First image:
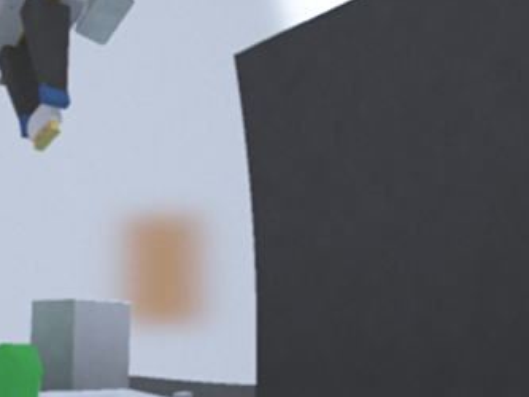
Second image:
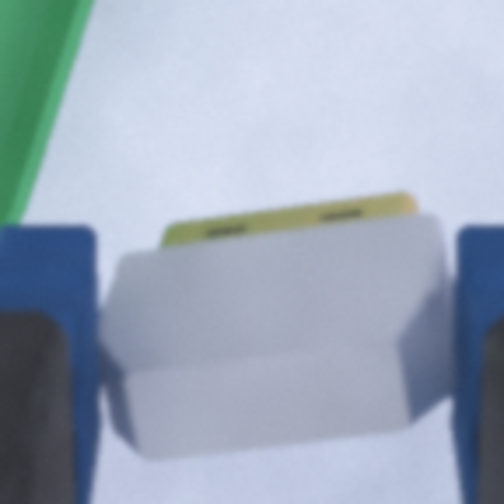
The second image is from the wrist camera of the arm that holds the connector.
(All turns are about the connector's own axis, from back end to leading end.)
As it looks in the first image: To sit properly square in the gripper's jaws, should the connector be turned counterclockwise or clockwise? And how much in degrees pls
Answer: counterclockwise, 10°
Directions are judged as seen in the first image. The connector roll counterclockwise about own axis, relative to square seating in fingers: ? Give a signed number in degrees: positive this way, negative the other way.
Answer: -10
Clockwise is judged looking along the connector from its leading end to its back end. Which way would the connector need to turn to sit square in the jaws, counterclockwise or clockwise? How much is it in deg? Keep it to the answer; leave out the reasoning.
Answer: counterclockwise, 10°
